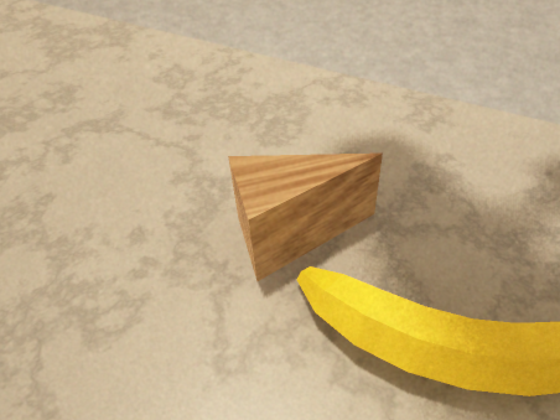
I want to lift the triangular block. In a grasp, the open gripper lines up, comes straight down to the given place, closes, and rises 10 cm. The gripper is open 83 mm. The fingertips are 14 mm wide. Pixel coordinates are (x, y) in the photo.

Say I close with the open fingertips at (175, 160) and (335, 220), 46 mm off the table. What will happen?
The fingers miss it, and close on air.
